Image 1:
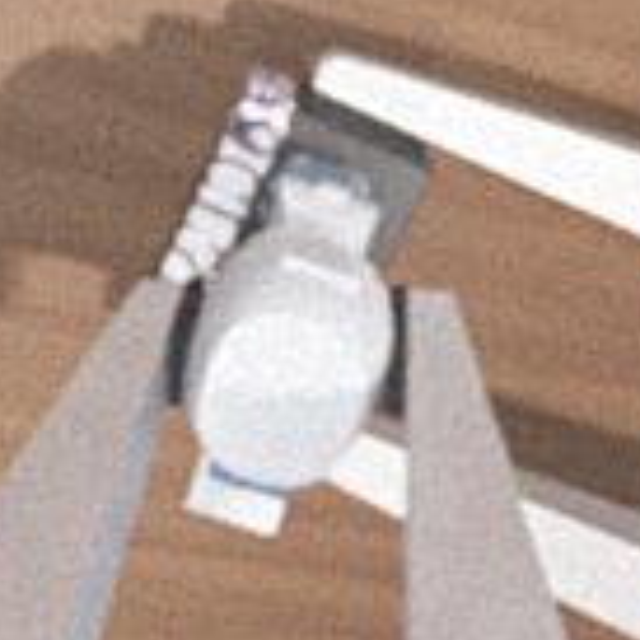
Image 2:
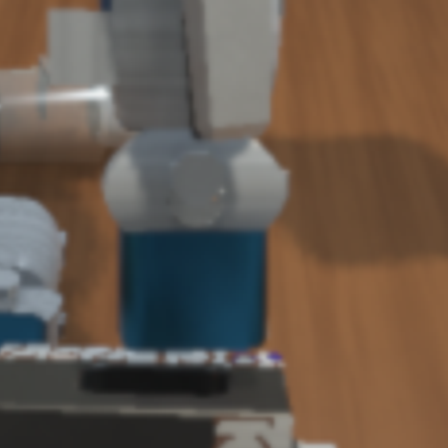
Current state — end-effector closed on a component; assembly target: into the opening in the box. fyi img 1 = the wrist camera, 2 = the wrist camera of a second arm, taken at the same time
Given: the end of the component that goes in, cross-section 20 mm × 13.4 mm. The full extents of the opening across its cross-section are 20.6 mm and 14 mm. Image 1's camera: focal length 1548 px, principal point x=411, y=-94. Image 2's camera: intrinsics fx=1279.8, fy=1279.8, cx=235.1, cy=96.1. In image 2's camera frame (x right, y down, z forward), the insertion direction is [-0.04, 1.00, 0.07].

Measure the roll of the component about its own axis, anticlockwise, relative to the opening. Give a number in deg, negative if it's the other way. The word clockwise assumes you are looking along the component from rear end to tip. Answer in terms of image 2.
6

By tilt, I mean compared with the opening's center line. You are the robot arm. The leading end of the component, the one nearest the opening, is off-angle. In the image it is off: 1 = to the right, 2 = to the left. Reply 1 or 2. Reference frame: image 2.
1

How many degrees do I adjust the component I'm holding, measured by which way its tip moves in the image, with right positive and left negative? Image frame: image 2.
-2°

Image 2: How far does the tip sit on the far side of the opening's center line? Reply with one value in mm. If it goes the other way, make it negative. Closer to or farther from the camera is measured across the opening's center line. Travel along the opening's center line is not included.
0.1

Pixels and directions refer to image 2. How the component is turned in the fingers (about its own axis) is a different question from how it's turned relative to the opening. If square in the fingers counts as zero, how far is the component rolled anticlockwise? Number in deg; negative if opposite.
-17
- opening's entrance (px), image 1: x=292, y=248
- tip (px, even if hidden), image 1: x=307, y=227
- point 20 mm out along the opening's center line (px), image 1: x=291, y=297
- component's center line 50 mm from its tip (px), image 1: x=284, y=378
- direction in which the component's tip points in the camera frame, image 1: [-0.02, -0.11, 0.99]
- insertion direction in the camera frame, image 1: [-0.07, -0.10, 0.99]
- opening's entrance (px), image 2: x=154, y=378
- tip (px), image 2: x=192, y=341
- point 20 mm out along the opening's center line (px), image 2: x=159, y=235
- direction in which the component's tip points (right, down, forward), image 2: [0.00, 1.00, 0.03]
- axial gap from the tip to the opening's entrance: 5.3 mm
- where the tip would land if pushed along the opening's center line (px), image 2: x=190, y=379
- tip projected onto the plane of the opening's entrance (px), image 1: x=307, y=216
